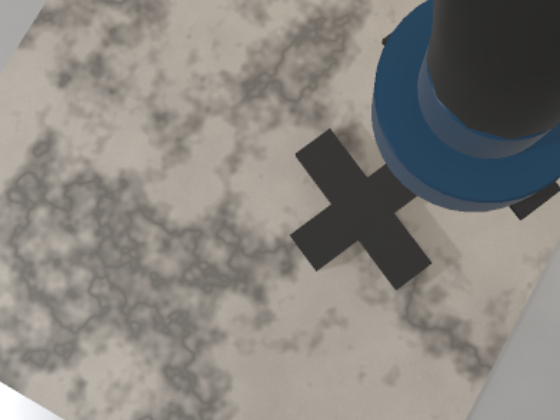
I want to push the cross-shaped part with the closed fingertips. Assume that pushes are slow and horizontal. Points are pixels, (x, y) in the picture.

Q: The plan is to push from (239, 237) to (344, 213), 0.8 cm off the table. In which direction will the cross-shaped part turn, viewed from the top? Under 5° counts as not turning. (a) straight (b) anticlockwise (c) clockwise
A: b
